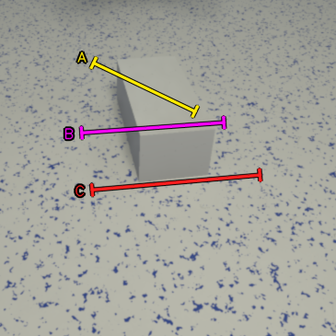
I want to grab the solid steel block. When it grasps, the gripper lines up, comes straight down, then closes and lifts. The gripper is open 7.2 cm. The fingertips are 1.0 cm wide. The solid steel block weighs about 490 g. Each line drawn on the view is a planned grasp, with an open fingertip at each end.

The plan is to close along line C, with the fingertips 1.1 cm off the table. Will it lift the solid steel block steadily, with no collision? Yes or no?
No
